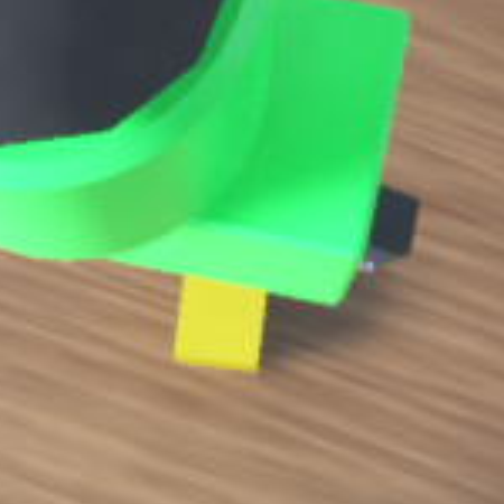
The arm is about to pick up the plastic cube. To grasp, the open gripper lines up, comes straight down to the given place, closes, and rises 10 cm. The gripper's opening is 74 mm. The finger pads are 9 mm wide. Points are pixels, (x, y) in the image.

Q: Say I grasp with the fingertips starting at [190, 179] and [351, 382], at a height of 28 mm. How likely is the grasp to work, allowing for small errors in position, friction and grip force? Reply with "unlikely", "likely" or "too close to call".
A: unlikely
